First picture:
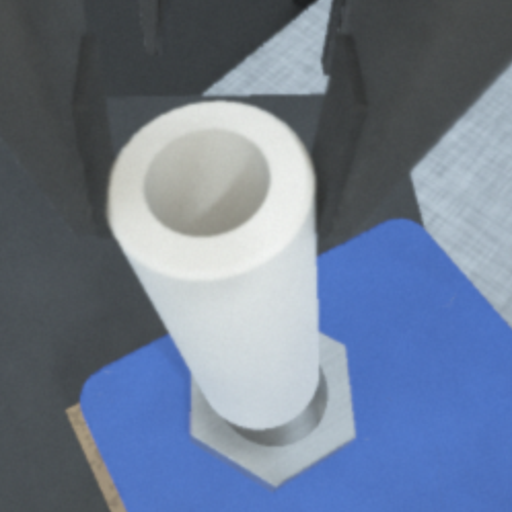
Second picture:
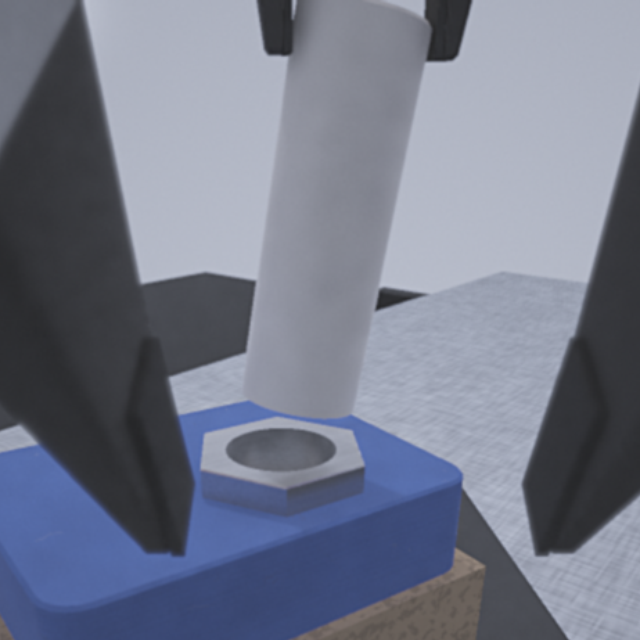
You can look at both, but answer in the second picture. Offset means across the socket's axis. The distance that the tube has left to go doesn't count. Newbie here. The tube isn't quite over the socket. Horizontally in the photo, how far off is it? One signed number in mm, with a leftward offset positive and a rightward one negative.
-5.1 mm
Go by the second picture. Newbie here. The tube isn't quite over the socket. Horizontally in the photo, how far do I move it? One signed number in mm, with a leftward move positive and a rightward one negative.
+5.1 mm
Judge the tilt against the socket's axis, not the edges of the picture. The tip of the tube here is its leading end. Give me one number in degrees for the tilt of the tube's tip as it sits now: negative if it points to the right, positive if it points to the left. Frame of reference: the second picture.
+9°
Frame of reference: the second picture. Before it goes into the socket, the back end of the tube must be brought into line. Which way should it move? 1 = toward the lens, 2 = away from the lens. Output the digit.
1
